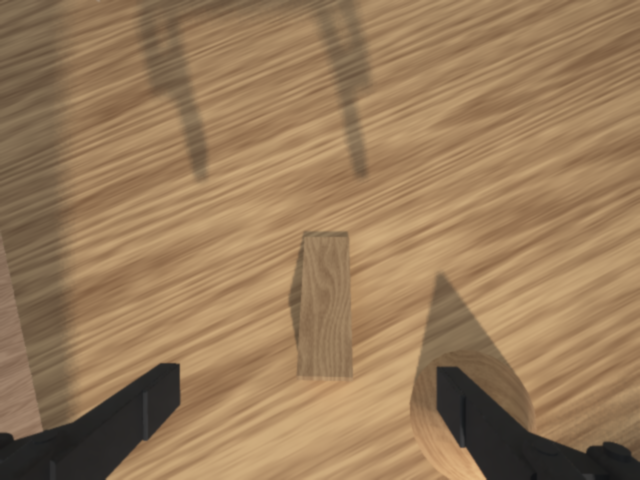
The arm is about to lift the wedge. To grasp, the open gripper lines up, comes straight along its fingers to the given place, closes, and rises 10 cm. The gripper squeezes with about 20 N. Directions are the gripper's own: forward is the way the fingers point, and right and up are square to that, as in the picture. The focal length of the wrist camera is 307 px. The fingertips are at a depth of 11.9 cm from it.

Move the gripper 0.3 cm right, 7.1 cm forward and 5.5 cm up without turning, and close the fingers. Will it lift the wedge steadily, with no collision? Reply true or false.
false

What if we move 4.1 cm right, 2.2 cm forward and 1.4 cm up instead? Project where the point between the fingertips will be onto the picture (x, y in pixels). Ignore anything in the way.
[399, 334]

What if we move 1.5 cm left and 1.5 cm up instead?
[268, 346]

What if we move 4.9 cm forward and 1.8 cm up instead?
[313, 309]

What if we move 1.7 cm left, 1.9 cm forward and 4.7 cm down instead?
[271, 469]
